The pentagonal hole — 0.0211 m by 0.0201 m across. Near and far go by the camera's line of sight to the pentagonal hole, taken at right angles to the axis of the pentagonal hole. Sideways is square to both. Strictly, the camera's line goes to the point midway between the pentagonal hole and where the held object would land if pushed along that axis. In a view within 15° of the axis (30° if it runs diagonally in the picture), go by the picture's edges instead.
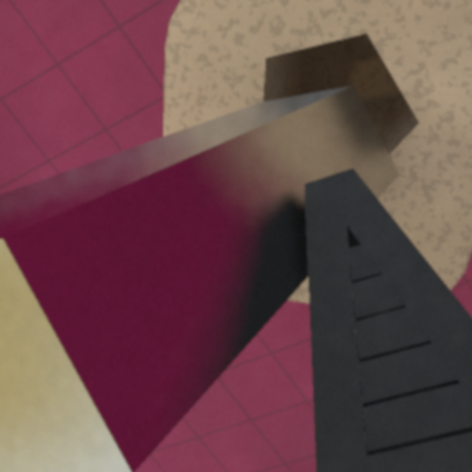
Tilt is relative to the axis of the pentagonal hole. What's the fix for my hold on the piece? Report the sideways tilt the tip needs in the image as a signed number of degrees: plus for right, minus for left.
-8°

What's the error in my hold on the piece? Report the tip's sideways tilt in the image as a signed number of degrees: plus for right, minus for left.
8°

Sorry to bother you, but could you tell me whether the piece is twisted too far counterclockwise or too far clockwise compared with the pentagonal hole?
Clockwise

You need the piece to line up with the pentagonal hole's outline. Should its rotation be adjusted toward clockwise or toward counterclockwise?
It should be adjusted toward counterclockwise.

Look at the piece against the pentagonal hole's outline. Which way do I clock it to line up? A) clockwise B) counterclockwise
B

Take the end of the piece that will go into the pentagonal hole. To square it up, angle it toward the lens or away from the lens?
Toward the lens

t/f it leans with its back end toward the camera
true

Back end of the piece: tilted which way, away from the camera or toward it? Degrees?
Toward the camera, 5°

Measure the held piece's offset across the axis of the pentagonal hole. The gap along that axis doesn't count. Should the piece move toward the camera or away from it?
toward

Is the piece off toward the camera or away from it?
away
